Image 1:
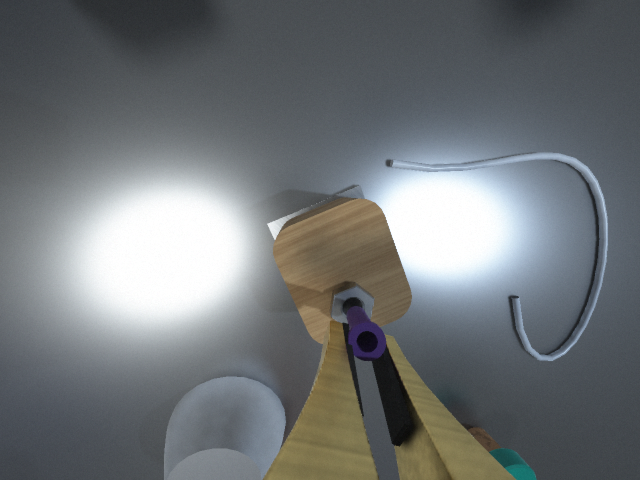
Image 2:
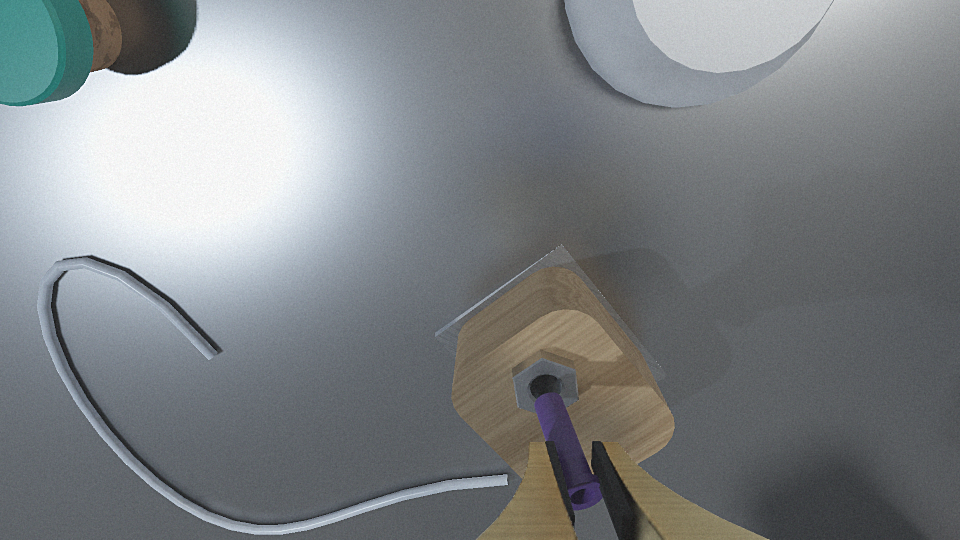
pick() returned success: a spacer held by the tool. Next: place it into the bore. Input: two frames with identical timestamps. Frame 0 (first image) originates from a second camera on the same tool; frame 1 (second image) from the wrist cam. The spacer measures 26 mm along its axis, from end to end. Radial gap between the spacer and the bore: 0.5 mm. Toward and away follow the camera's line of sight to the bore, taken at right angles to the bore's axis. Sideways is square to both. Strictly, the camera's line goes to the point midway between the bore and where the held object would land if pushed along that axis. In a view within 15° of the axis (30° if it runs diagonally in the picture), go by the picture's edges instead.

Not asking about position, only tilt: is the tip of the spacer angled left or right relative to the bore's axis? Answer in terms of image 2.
left

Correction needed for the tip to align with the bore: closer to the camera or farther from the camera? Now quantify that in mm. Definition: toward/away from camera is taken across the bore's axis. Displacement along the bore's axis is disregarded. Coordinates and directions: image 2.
farther, 0.1 mm

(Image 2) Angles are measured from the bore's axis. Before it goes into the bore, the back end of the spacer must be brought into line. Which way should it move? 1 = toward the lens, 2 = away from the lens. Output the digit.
1

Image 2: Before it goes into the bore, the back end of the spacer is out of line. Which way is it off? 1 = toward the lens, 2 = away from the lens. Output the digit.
2
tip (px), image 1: (356, 316)
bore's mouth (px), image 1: (352, 308)
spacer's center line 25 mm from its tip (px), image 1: (366, 340)
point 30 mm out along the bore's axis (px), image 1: (377, 362)
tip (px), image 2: (548, 402)
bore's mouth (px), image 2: (546, 389)
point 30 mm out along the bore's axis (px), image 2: (559, 474)
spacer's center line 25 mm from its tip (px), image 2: (581, 493)
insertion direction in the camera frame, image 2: [0.03, -0.38, 0.92]
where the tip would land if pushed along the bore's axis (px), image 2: (546, 389)
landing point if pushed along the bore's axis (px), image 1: (352, 308)
